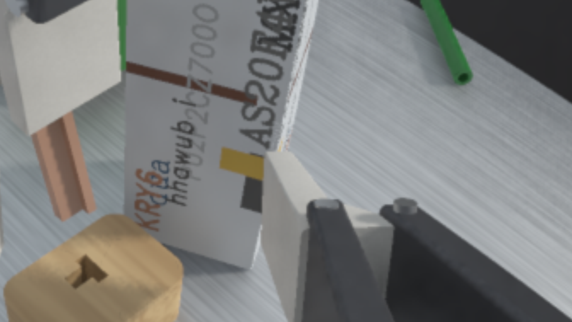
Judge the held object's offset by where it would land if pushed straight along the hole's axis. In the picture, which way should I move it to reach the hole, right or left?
right
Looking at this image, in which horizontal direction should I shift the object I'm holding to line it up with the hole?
To the right.
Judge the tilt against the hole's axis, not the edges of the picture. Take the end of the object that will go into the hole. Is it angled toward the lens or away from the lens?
Toward the lens
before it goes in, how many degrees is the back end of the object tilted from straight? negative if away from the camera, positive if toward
-8°
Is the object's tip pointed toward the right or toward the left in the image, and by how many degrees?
Toward the right, 9°
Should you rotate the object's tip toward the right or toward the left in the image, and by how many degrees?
Toward the left, 9°
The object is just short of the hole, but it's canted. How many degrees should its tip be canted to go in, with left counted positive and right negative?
+9°
